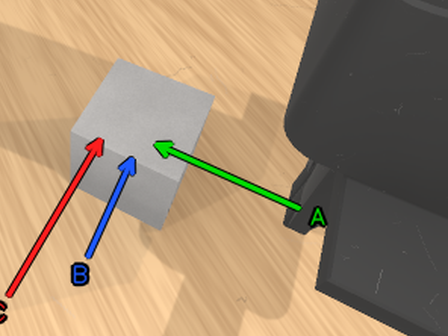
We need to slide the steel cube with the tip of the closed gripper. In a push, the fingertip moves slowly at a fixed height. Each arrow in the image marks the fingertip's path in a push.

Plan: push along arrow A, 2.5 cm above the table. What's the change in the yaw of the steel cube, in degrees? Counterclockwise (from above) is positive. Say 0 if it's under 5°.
0

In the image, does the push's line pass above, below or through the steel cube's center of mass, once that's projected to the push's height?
Through it

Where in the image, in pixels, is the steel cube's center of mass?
[138, 142]

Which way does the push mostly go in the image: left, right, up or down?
left

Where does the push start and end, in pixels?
From [298, 208] to [157, 144]
